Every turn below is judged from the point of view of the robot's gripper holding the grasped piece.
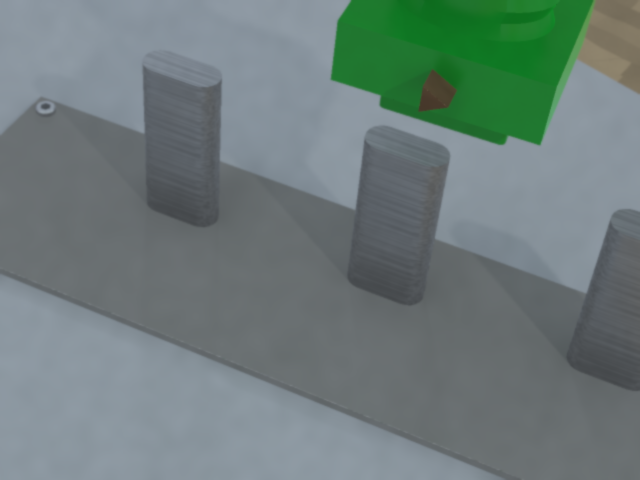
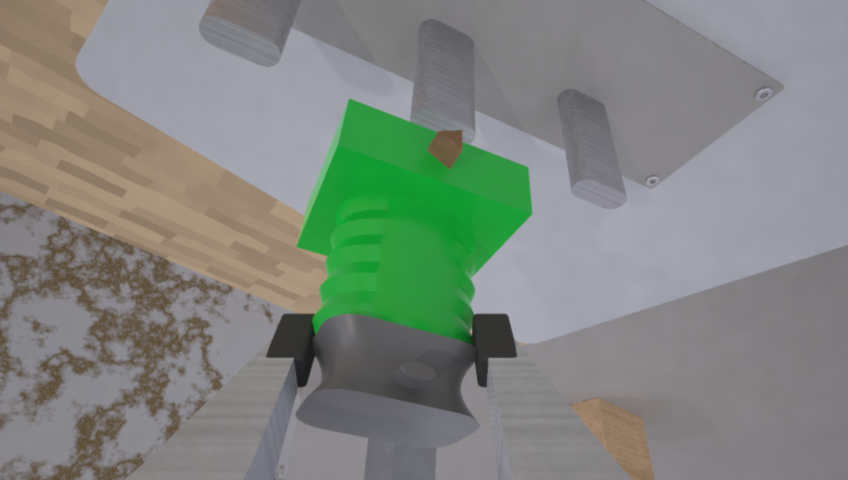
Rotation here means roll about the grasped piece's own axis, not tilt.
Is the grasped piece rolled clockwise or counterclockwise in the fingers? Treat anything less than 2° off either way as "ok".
Clockwise
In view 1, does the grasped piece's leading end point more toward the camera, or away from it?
Away
